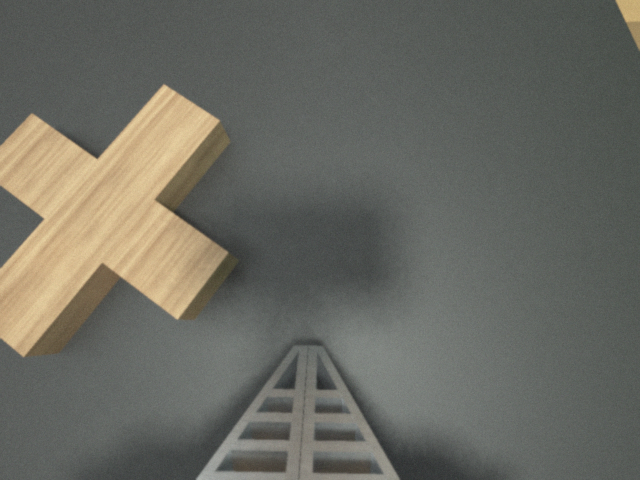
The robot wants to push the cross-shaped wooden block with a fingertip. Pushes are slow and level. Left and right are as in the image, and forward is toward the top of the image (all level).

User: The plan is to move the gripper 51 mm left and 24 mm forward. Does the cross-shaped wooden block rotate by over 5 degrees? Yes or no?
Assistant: Yes
